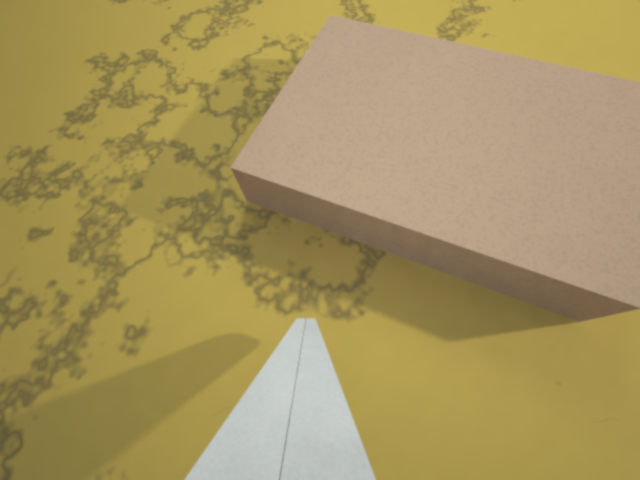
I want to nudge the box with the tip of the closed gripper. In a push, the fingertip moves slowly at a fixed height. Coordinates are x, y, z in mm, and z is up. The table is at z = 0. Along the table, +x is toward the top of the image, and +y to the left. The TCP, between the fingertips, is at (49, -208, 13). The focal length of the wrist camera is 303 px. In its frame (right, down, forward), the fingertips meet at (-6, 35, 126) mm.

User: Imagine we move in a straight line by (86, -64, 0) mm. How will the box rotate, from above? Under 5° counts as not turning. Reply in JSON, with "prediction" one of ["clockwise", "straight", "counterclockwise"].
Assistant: {"prediction": "straight"}

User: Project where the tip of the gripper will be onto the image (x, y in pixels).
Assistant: (430, 155)
